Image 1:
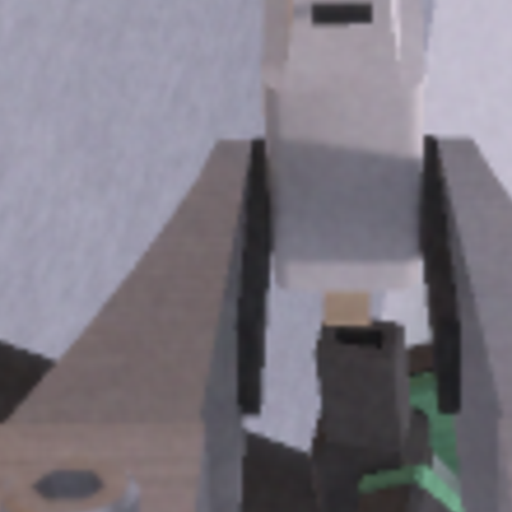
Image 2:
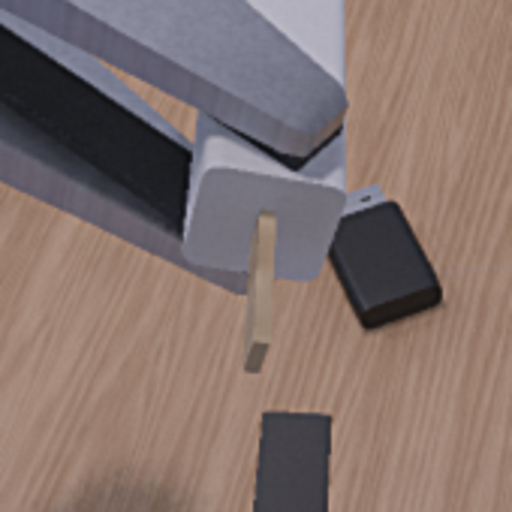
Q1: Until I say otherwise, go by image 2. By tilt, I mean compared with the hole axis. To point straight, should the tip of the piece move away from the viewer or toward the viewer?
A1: toward
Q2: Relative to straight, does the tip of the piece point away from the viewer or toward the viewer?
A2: away
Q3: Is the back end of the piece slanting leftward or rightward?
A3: It slants leftward.
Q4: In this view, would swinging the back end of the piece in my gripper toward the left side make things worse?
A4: Yes
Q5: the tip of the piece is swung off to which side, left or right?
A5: right
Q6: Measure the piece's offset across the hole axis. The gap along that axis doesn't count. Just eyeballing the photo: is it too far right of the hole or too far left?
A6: It's too far left.
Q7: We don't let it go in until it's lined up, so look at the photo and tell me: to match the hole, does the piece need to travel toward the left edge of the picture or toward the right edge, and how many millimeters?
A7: Toward the right edge, 3.1 mm
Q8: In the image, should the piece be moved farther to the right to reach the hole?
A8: Yes
